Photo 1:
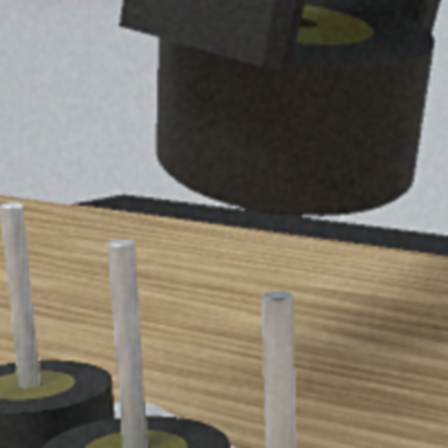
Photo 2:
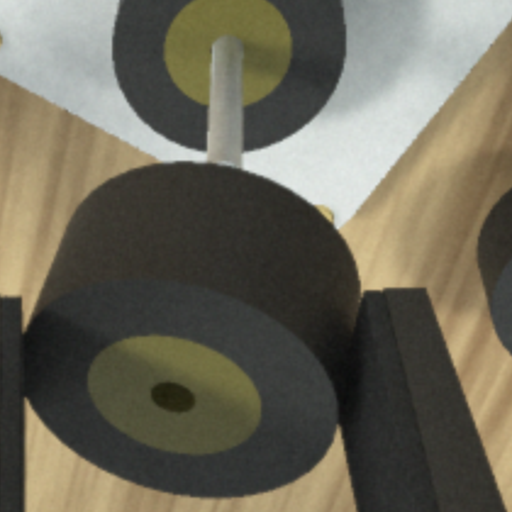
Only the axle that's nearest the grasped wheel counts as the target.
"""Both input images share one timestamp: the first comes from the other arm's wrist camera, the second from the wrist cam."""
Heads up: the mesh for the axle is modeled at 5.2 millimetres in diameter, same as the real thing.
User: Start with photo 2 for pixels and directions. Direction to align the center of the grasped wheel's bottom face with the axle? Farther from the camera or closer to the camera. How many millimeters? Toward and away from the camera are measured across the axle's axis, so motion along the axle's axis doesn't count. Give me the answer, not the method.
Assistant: 3 mm closer
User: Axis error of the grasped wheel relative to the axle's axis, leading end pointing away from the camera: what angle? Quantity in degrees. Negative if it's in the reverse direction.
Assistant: -10.8
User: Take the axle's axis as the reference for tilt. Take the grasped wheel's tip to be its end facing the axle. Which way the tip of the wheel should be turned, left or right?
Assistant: It should be turned to the left.
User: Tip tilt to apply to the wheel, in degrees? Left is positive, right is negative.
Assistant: +9.6°
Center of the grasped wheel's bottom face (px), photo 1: (286, 165)
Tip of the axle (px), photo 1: (277, 294)
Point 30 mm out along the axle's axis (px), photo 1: (273, 103)
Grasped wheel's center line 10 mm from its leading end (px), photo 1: (292, 101)
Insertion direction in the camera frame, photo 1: [-0.01, 0.95, 0.32]
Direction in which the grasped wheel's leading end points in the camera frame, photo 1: [-0.13, 0.84, 0.52]
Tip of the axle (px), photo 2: (223, 178)
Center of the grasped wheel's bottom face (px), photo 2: (208, 275)
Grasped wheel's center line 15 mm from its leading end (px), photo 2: (184, 358)
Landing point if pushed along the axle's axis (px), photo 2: (212, 195)
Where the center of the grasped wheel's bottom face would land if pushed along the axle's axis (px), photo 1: (289, 298)
